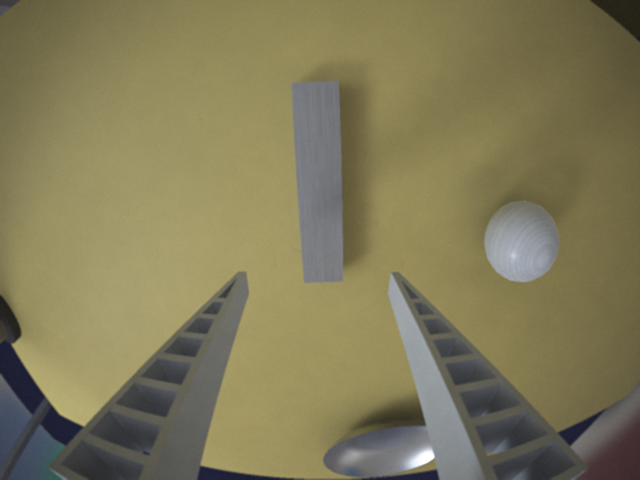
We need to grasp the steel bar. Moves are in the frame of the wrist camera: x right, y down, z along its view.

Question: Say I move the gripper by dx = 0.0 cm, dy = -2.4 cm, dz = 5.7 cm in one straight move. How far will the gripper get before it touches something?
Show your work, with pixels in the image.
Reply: Path of the gripper's tip: [318, 283] to [318, 237]
Height above the table: 4.9 cm to -1.3 cm
After 5.0 cm, a finger hits the table at [380, 235].
Answer: About 5.0 cm

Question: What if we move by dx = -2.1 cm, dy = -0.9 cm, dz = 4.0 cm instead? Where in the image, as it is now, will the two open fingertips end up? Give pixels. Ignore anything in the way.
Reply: [232, 260] and [343, 261]

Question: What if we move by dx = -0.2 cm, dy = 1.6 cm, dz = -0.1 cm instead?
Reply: [244, 312] and [384, 312]

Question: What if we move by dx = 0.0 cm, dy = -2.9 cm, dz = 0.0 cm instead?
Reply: [247, 227] and [389, 228]

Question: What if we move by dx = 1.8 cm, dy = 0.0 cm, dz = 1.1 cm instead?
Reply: [284, 280] and [415, 279]

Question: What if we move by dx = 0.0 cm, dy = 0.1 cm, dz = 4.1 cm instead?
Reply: [262, 275] and [374, 275]

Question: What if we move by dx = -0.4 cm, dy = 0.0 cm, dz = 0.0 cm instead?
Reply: [240, 282] and [381, 283]

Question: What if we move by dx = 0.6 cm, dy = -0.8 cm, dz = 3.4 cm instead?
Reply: [269, 263] and [385, 263]
